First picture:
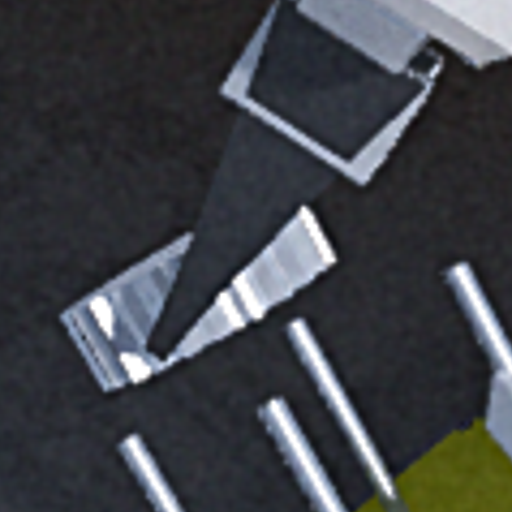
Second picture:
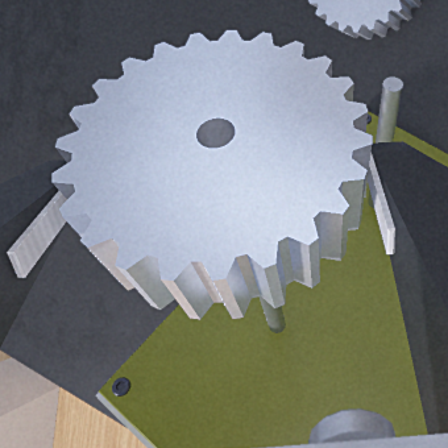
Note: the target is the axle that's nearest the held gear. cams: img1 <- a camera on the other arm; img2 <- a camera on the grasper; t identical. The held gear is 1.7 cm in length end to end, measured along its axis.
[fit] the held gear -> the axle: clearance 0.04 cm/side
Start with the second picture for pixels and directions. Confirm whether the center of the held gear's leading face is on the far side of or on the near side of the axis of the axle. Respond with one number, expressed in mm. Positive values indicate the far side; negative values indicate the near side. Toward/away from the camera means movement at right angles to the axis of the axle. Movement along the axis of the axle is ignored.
1
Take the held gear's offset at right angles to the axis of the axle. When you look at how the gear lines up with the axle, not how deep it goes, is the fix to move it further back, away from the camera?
No
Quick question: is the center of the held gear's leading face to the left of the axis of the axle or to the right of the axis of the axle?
left
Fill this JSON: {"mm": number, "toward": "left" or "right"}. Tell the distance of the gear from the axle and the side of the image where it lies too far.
{"mm": 1, "toward": "left"}
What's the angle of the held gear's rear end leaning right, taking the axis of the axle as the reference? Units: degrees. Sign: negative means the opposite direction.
0.0
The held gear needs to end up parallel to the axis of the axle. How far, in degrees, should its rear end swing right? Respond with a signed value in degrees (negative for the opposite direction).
0.0
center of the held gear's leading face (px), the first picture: (215, 322)
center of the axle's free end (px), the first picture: (268, 403)
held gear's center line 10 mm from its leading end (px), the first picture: (190, 279)
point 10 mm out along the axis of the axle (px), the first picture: (245, 361)
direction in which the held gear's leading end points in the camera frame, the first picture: [0.51, 0.85, 0.14]
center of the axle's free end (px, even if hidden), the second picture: (252, 237)
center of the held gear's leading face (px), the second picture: (232, 187)
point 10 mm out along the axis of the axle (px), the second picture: (245, 216)
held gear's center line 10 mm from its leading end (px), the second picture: (223, 157)
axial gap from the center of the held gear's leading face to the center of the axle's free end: 20 mm
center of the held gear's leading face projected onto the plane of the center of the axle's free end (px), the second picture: (246, 233)
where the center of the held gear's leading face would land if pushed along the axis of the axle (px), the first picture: (263, 407)
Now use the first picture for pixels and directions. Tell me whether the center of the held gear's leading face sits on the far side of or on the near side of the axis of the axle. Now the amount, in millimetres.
1 mm to the near side
